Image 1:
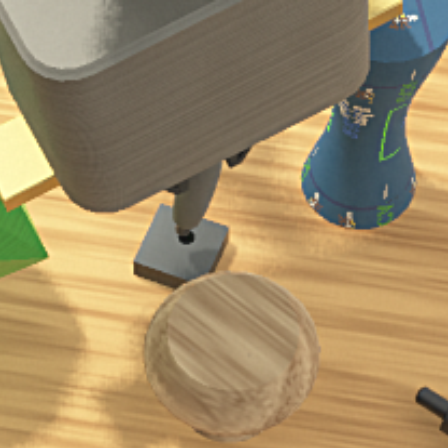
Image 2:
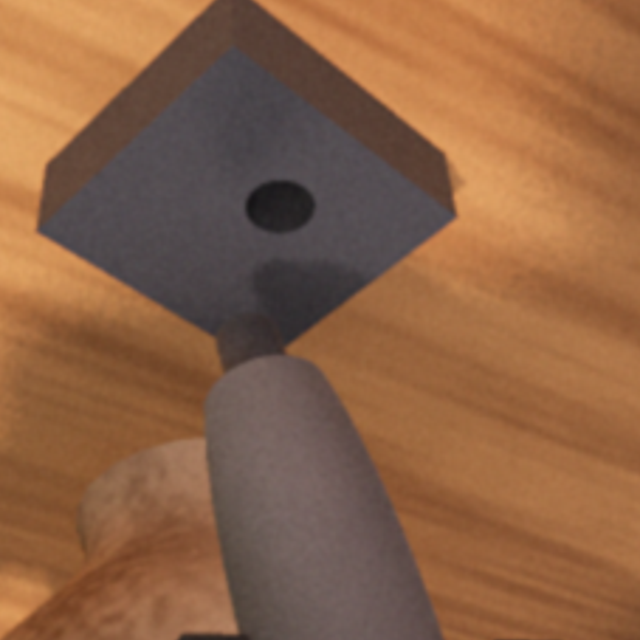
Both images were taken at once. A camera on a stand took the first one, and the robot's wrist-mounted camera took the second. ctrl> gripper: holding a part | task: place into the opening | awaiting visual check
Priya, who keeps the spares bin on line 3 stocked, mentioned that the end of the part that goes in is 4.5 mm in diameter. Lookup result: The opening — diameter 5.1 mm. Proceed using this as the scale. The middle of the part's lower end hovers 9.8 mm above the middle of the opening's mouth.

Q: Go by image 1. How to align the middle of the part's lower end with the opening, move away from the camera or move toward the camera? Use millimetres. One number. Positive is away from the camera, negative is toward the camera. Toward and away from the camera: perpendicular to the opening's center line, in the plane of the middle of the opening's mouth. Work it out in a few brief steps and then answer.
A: Image 1: leading end at (182, 230), opening at (186, 237)
Image 2: leading end at (246, 335), opening at (280, 207)
Let g be the gap along the axis, d the offset away from image 1's camera, and s the offset to the right in image 1
s ≈ -1.3 mm
In image 1 it looks 1.9 mm out along the axis: 0.53 g + 0.85 d = 1.9
In image 2 it looks 8.7 mm out along the axis: 0.65 g - 0.69 d + 0.31 s = 8.7
Solving: g = 9.9 mm, d = -3.9 mm
Answer: +3.9
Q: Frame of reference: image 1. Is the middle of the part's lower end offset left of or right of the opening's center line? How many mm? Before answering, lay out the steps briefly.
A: Leading end at (182, 230), opening at (186, 237)
Gap along the axis ≈ 9.8 mm
Pushed straight in, it lands at (182, 248)
Its miss has a component of 4.4 px left
Scale that way ≈ 3.38 px/mm
Offset = 4.4 / 3.38 = 1.3 mm
Answer: left, 1.3 mm
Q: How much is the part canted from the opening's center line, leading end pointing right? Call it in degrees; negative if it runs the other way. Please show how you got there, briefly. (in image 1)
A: Leading end at (182, 230)
20 mm back along its center line: (195, 187)
If it were straight, that would be at (183, 192)
The difference has a component of 12.6 px right
At about 3.54 px/mm, that's 12.6 / 3.54 = 3.6 mm
Its tail end leans asin(3.6 / 20) = 10° that way, so its leading end points left
Answer: -10
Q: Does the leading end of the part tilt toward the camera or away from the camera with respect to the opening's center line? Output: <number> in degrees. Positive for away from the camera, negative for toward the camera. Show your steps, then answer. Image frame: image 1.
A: If it were straight, the part would be seen about 32° from end-on
It's seen about 38° from end-on
Its tail end leans 38 - 32 = 6° away from the camera, so its leading end points toward the camera
Answer: -6
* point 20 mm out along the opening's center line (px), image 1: (187, 199)
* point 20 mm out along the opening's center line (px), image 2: (291, 418)
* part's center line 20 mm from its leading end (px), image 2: (320, 572)
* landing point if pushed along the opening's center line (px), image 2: (244, 239)
